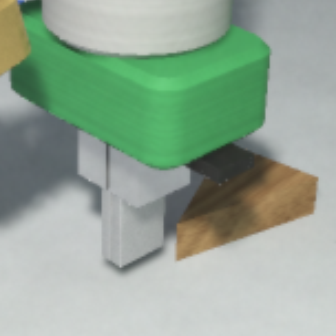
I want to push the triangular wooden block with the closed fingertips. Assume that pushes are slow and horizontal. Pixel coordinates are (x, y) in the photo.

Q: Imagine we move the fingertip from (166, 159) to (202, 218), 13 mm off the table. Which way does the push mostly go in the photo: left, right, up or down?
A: down

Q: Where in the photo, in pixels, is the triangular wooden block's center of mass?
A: (240, 197)

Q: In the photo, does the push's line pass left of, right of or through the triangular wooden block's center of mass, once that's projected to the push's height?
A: Left of it

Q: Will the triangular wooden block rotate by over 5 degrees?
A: Yes.
